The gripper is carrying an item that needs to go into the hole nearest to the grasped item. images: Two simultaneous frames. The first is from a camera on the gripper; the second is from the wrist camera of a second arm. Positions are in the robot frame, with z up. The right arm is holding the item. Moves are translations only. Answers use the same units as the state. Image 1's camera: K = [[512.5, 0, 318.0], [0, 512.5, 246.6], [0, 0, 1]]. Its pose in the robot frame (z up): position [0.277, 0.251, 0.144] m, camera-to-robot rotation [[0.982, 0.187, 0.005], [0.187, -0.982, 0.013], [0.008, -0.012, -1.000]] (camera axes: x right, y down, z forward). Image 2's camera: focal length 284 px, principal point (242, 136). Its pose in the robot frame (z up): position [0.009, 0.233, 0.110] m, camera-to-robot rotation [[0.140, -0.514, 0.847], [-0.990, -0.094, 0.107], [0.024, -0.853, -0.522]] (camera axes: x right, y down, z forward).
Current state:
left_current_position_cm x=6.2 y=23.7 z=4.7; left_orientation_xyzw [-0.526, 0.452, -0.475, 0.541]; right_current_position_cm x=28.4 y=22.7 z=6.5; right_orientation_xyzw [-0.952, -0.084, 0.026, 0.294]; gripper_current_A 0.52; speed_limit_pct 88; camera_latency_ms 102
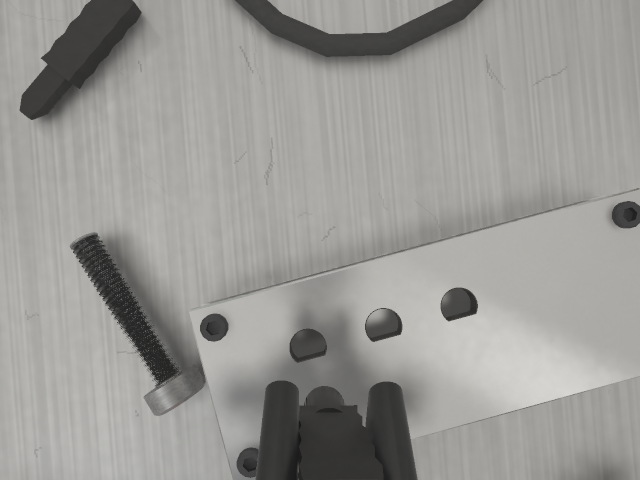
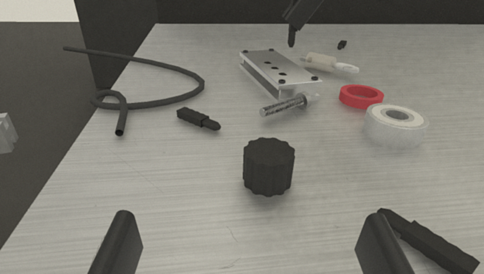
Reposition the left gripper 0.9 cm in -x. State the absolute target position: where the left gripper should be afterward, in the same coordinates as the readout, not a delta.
x=5.3 y=23.7 z=4.7
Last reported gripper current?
0.52 A
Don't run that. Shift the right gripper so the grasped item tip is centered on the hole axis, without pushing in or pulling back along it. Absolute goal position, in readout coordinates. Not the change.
x=28.0 y=23.2 z=6.5
